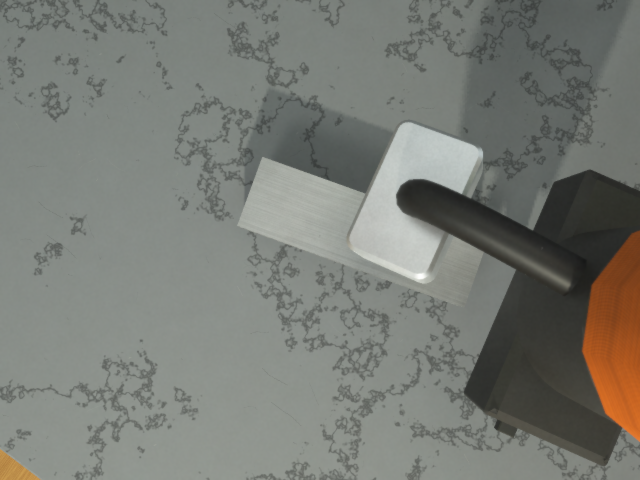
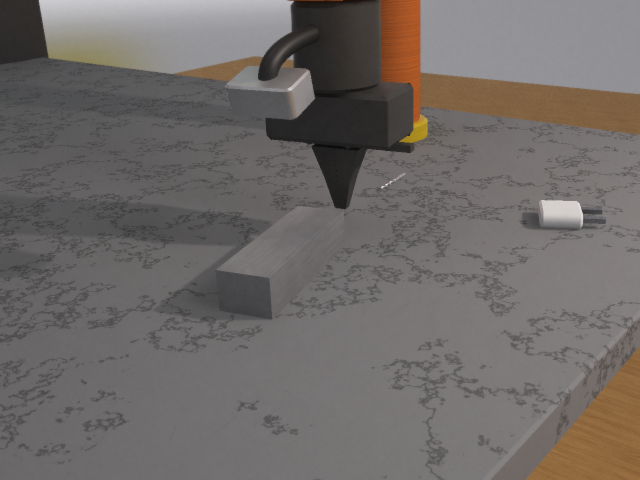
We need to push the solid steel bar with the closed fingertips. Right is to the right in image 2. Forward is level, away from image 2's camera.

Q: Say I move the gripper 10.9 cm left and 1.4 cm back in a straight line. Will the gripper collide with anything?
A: No
